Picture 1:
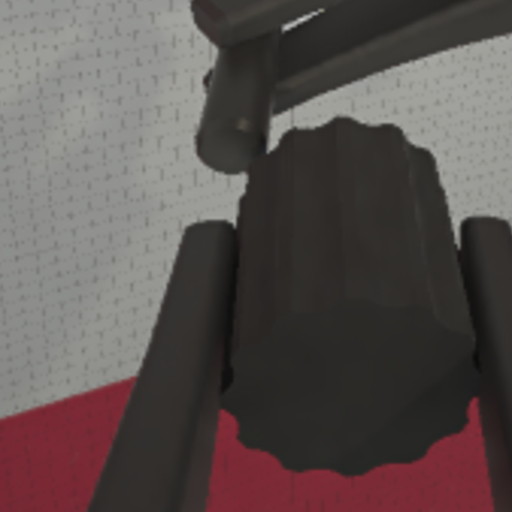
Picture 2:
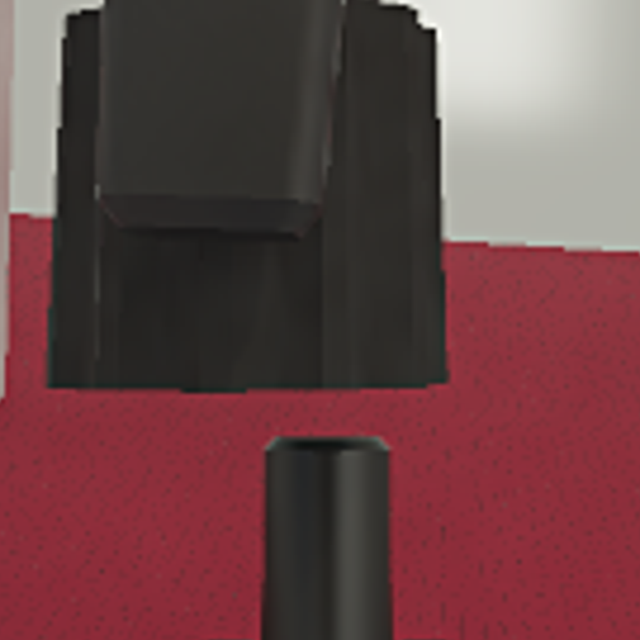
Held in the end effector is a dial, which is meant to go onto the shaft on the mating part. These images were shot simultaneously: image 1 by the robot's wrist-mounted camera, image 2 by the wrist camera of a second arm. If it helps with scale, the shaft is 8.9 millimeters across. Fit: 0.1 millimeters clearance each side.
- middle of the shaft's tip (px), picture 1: (230,151)
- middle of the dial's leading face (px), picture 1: (342,197)
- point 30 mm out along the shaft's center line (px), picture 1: (178,425)
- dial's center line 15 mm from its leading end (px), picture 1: (349,319)
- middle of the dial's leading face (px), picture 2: (246,384)
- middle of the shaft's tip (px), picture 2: (327,436)
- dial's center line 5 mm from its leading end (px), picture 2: (247,300)
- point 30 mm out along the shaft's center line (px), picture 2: (327,33)
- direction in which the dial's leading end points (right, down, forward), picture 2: [0.01, 0.97, -0.25]
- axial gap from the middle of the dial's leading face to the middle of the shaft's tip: 3.3 mm
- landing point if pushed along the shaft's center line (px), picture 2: (245,441)
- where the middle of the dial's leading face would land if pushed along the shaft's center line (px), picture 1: (342,176)
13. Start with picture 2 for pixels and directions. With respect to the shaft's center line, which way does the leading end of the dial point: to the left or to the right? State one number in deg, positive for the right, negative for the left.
0
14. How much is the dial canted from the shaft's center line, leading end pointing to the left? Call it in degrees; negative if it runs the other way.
0
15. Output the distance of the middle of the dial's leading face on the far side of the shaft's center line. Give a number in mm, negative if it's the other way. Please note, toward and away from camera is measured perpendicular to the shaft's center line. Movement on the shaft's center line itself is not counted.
-13.0
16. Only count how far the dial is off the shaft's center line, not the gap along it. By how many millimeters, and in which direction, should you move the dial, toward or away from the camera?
13.0 mm away from the camera
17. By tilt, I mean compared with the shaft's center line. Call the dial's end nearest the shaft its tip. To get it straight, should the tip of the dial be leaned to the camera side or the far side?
Lean it 3° to the camera side.
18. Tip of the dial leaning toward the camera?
No
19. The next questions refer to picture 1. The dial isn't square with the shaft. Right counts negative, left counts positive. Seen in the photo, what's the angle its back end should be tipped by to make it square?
3°
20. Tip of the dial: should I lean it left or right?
Right.
